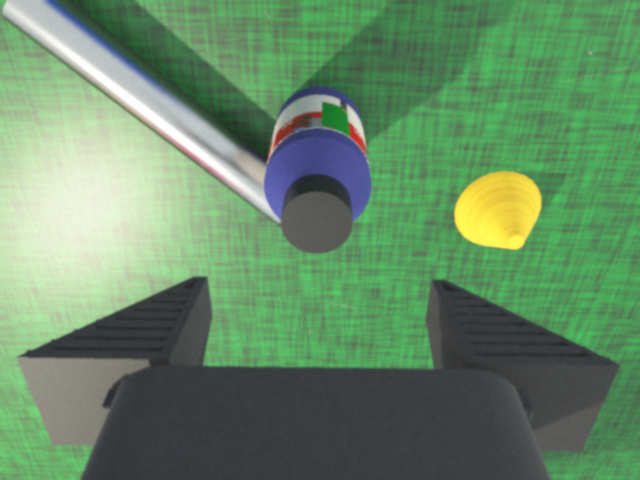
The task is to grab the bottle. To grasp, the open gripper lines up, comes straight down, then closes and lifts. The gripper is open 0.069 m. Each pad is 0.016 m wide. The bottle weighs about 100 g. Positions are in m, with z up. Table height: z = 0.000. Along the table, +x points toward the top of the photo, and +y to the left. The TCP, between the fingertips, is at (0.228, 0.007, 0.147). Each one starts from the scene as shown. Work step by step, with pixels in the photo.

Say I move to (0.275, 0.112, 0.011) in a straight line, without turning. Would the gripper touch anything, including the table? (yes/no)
Path of the gripper's tip: (319, 298) to (106, 46)
Height above the table: 0.147 m to 0.011 m
After 0.060 m, a finger hits the bottle at (318, 208).
Answer: yes

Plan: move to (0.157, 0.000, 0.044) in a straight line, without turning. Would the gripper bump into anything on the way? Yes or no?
Path of the gripper's tip: (319, 298) to (333, 282)
Height above the table: 0.147 m to 0.044 m
Nothing is in the way.
Answer: No

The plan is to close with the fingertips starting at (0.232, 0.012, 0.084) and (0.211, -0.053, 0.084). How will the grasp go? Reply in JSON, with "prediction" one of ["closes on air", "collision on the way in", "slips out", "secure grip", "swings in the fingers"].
Open fingertips: (307, 195) and (460, 239)
Their height above the table: 0.084 m
Way in: a finger hits the bottle at (301, 196).
Answer: {"prediction": "collision on the way in"}

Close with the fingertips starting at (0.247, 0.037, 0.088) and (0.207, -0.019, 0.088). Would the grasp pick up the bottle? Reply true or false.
Open fingertips: (243, 165) and (380, 251)
Their height above the table: 0.088 m
Way in: clear.
The fingers overlap it by 0.014 m from their tips.
Width at the pads: 0.027 m
Once gripped, the pads press on it head-on.
Weight: about 100 g
Center of mass: (318, 161), 0.002 m horizontally from the middle of where it's gripped
The pads can hold that.
Answer: true

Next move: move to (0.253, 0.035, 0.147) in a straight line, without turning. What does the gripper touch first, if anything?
Path of the gripper's tip: (319, 298) to (223, 232)
Height above the table: 0.147 m to 0.147 m
Nothing is in the way.
Answer: Nothing

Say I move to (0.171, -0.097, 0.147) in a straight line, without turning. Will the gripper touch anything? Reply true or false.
Path of the gripper's tip: (319, 298) to (598, 419)
Height above the table: 0.147 m to 0.147 m
Nothing is in the way.
Answer: false

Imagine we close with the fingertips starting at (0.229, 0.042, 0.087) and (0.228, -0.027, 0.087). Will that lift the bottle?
Open fingertips: (236, 204) and (404, 207)
Their height above the table: 0.087 m
Way in: clear.
The fingers overlap it by 0.015 m from their tips.
Width at the pads: 0.027 m
Once gripped, the pads press on it head-on.
Weight: about 100 g
Center of mass: (318, 161), 0.001 m horizontally from the middle of where it's gripped
The pads can hold that.
Answer: Yes
